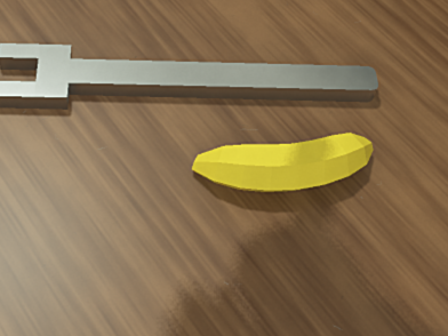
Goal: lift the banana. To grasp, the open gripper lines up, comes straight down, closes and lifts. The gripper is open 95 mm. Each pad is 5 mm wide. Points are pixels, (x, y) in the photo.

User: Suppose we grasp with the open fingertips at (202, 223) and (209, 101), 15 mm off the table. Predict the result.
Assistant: It slips out as the fingers close.
